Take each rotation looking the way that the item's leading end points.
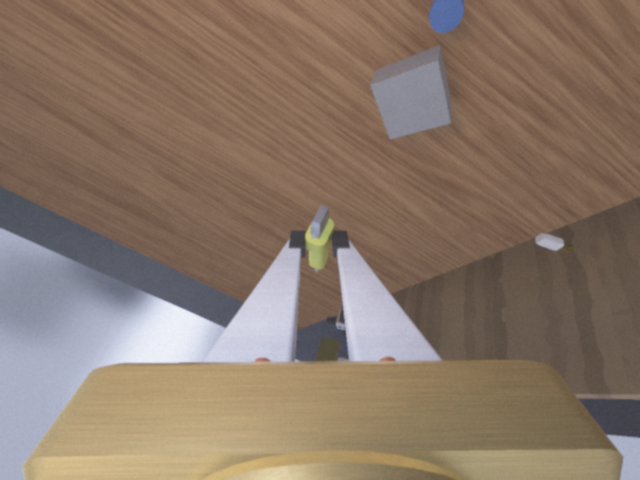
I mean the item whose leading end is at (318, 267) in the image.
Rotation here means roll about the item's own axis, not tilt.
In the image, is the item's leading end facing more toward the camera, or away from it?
away
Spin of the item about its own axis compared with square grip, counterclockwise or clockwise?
clockwise
